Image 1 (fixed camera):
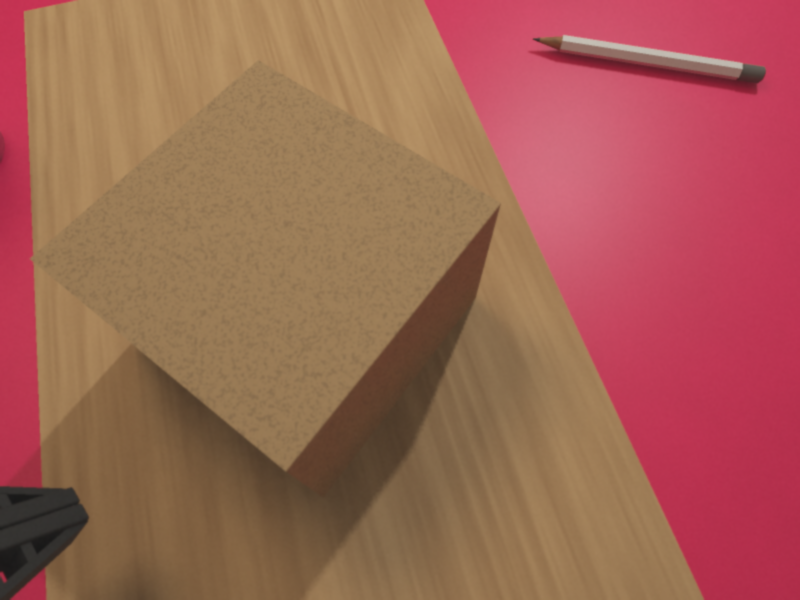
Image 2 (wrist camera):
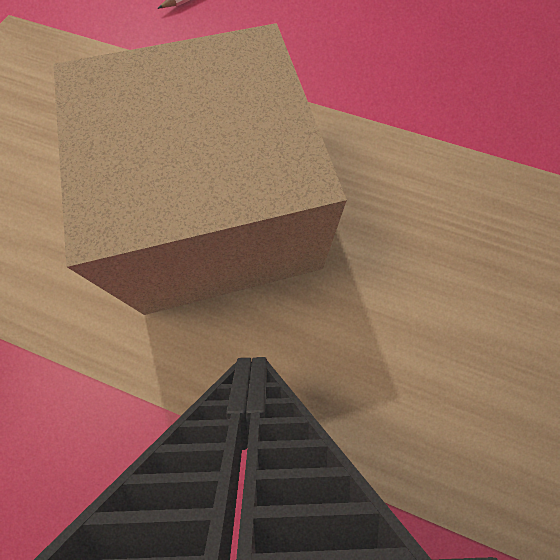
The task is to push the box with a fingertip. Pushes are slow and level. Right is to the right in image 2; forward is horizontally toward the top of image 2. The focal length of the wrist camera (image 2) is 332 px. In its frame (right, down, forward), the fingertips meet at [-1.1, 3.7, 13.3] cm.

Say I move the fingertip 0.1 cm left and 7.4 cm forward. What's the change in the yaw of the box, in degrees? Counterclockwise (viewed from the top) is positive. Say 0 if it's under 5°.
13
